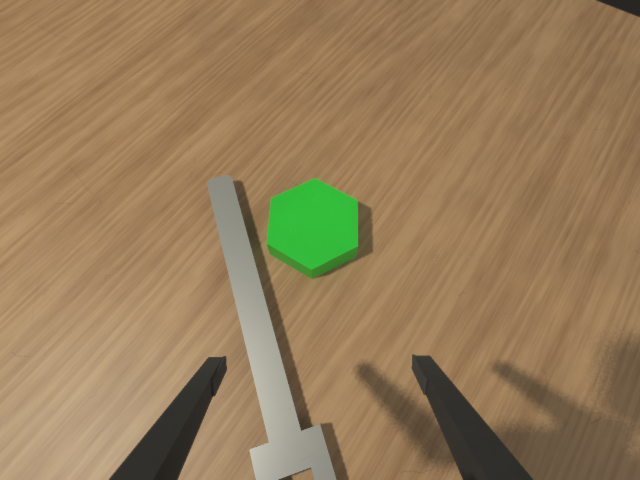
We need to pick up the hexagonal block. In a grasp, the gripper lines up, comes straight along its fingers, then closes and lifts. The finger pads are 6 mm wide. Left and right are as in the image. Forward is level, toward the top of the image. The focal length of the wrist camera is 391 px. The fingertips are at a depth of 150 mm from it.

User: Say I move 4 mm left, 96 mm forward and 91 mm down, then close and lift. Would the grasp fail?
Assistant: No.

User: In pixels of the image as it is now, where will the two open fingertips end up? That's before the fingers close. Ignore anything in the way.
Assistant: (263, 236) and (364, 236)
